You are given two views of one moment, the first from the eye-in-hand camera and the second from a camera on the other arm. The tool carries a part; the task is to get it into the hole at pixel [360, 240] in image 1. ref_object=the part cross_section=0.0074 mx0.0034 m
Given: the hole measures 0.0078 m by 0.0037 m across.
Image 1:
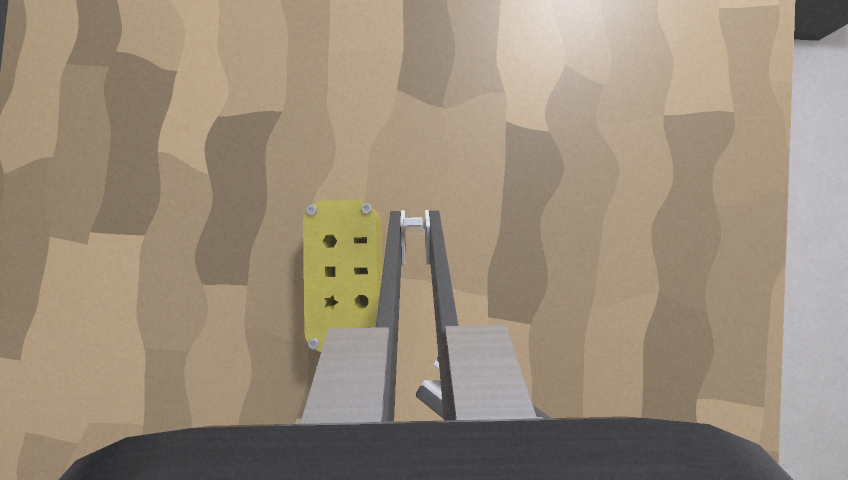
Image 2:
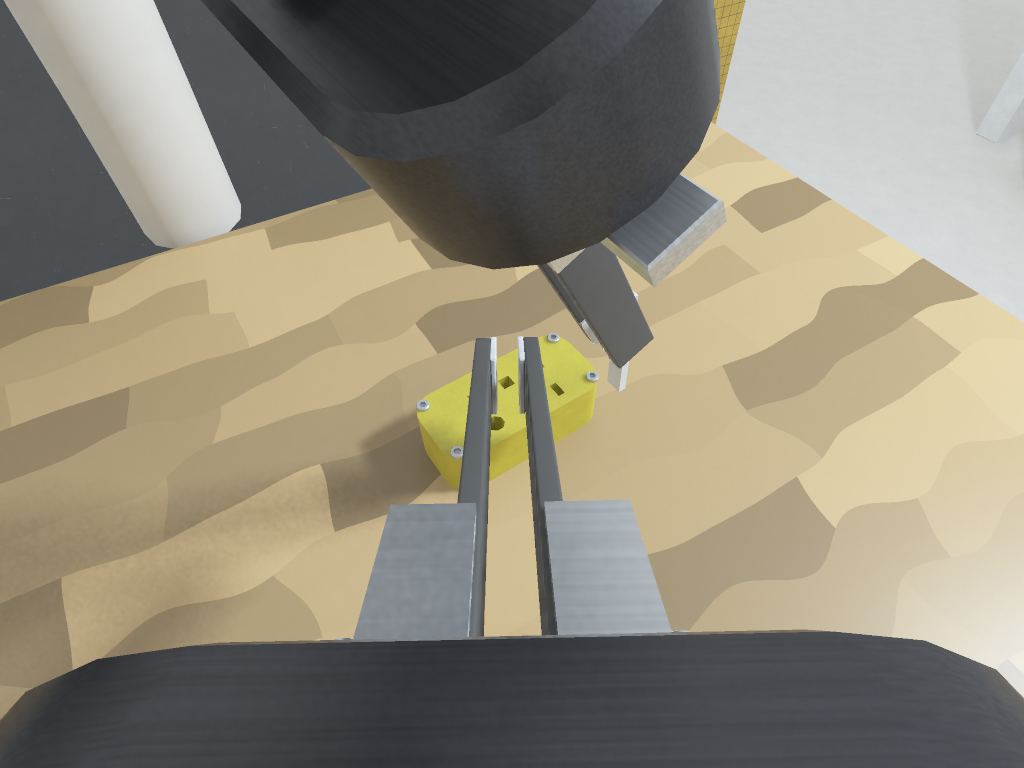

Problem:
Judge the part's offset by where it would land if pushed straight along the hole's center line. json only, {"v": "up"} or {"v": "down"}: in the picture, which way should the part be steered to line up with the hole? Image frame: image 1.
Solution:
{"v": "down"}
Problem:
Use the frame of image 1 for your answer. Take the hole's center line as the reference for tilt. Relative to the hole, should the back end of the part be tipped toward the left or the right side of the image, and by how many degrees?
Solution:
Toward the right side, 2 degrees
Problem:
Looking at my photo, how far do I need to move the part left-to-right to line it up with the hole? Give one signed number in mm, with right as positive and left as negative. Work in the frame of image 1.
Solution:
-36.1 mm
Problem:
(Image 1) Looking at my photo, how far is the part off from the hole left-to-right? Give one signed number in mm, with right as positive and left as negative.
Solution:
+36.1 mm
